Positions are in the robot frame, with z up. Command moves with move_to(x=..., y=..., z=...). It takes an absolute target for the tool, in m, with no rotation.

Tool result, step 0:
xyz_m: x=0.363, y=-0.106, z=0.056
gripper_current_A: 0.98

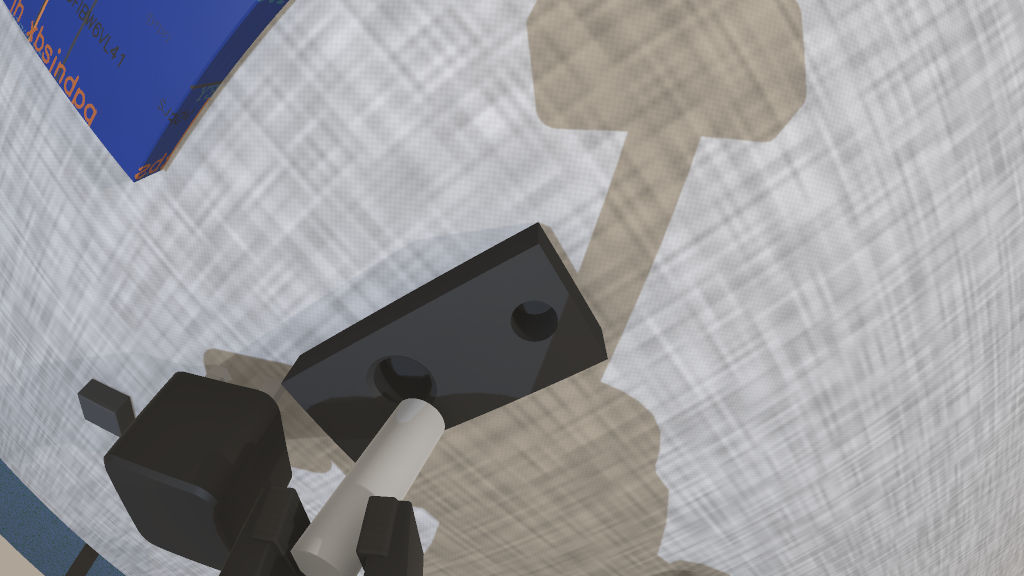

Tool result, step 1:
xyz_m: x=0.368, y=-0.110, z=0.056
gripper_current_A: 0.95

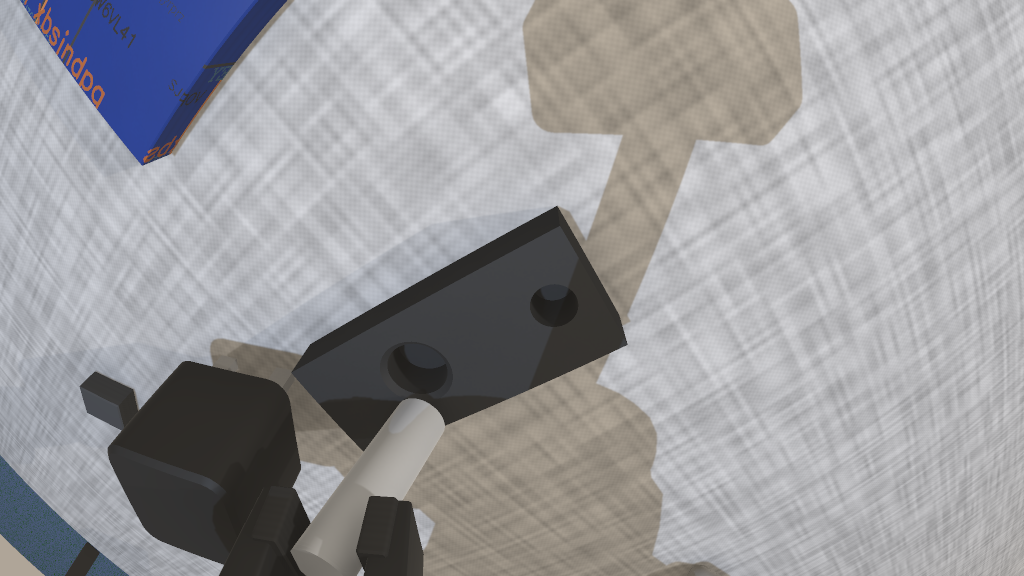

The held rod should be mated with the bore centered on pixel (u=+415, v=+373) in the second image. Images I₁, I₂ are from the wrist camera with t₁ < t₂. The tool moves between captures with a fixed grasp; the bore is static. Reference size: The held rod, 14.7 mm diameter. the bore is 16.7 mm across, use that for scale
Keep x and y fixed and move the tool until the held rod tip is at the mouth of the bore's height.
move_to(x=0.368, y=-0.110, z=0.054)
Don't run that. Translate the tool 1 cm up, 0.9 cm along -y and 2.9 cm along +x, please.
move_to(x=0.397, y=-0.119, z=0.066)
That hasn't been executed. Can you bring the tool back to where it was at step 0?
move_to(x=0.363, y=-0.106, z=0.056)
